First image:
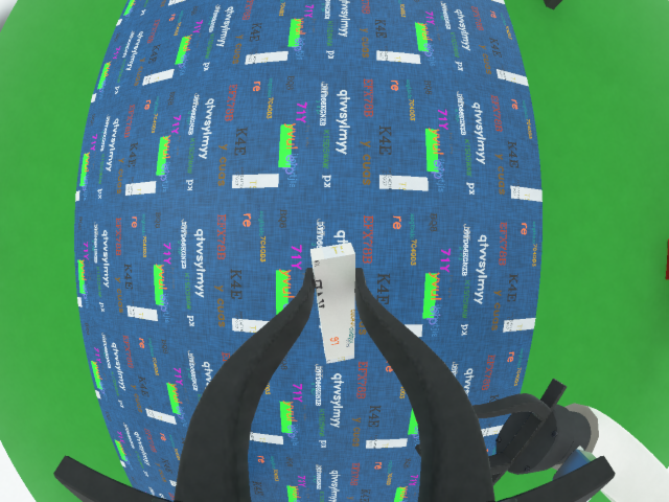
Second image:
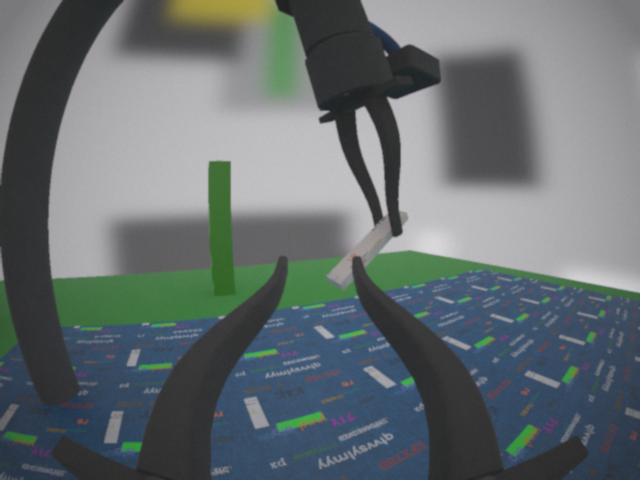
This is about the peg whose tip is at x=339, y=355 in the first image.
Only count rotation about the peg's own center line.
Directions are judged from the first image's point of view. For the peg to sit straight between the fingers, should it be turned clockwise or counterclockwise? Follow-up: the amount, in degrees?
clockwise, 11.5°
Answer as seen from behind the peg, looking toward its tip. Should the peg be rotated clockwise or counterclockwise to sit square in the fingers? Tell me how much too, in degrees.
clockwise, 11.5°
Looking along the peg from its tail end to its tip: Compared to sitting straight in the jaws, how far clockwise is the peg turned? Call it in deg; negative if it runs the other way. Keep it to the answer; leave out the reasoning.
-11.5
